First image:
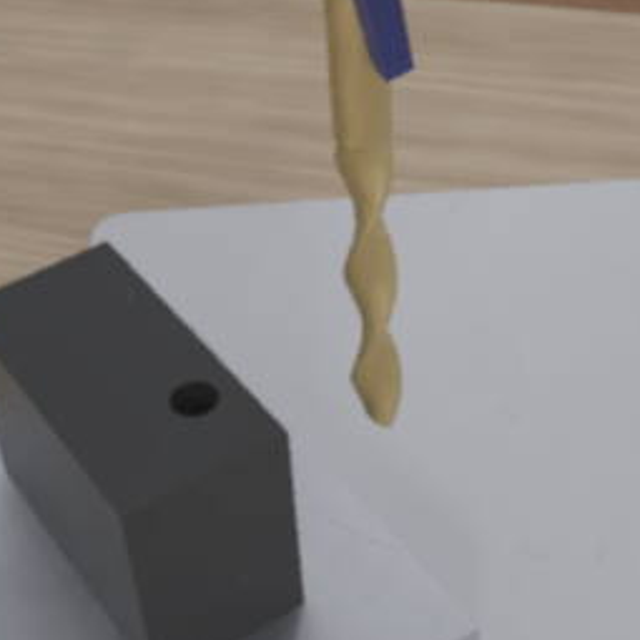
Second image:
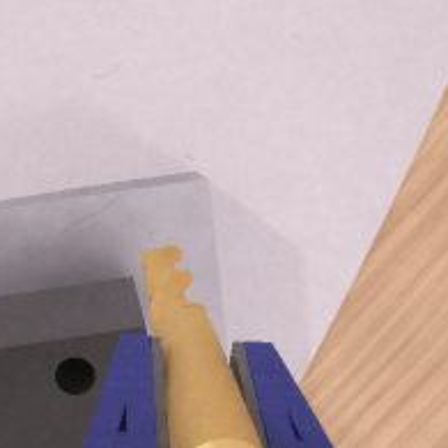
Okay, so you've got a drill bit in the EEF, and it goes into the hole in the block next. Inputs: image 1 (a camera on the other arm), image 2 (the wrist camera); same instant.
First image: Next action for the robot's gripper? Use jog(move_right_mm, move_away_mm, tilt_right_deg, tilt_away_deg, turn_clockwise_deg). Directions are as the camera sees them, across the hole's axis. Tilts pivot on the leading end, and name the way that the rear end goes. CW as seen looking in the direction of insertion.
jog(-36.2, 9.0, 1, -2, 0)
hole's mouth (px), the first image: [194, 399]
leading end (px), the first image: [377, 412]
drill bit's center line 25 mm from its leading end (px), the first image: [372, 313]
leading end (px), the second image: [161, 256]
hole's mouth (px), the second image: [75, 376]
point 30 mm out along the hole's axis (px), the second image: [73, 425]
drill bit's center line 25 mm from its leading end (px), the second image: [168, 280]
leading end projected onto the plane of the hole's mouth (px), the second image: [161, 256]
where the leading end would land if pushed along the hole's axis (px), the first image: [377, 413]
